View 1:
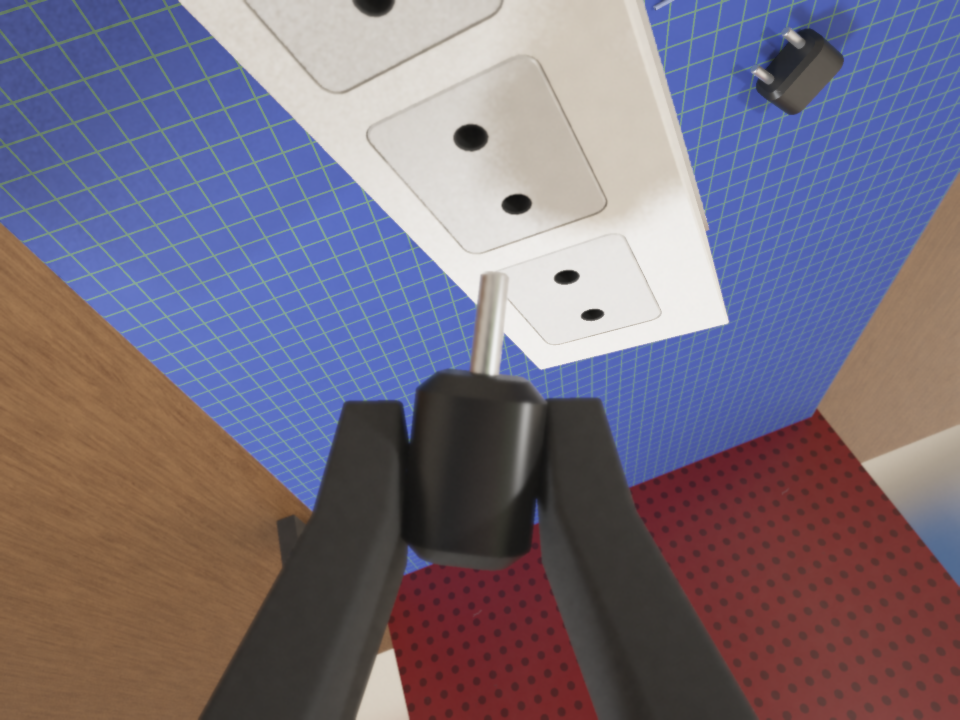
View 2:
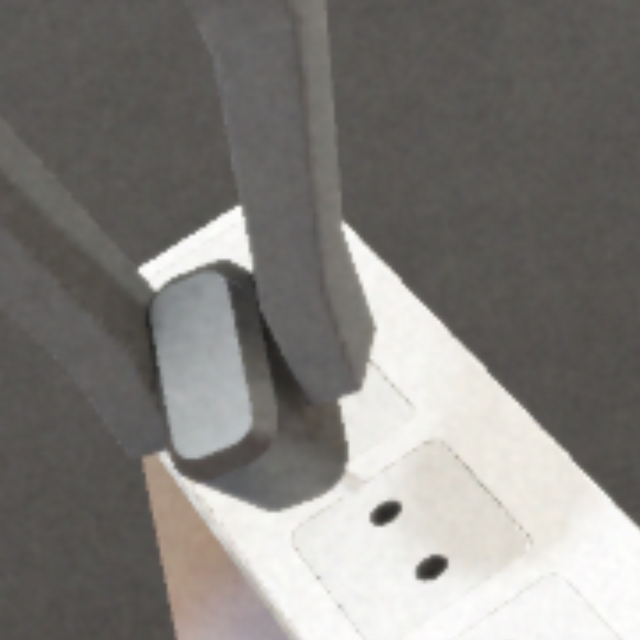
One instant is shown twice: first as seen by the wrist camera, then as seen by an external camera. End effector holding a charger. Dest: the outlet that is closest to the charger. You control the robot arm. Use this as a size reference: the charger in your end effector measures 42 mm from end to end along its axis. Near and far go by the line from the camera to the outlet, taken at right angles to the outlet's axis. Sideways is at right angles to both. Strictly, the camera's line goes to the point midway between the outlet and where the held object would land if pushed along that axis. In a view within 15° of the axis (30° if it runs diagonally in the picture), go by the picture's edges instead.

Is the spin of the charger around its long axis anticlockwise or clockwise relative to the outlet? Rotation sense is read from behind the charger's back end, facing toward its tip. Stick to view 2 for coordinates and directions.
Clockwise
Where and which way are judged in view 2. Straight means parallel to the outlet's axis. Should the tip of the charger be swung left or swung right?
It should be swung left.
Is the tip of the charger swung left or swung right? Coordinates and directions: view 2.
It's swung right.
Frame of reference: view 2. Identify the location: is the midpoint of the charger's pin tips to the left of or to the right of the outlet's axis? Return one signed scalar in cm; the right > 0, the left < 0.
-0.03
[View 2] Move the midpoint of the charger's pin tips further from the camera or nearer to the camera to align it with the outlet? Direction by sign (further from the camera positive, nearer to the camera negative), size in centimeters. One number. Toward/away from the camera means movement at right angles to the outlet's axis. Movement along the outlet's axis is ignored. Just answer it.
-0.18
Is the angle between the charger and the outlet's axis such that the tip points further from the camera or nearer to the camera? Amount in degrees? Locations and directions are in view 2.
Further, 24°
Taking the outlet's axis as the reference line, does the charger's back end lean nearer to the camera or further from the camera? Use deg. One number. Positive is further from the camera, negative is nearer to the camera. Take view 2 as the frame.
-24
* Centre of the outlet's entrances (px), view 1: [495, 173]
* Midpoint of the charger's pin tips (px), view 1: [494, 281]
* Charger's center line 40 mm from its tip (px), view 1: [467, 525]
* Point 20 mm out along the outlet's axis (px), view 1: [499, 260]
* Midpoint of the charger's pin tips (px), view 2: [341, 433]
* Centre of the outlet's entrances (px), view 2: [407, 540]
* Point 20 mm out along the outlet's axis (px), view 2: [359, 460]
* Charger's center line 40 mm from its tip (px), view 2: [207, 367]
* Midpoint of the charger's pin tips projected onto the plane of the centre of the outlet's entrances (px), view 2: [402, 535]
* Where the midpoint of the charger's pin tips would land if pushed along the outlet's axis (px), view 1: [489, 167]
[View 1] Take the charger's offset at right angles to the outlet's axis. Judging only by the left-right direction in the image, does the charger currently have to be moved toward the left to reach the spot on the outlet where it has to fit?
No
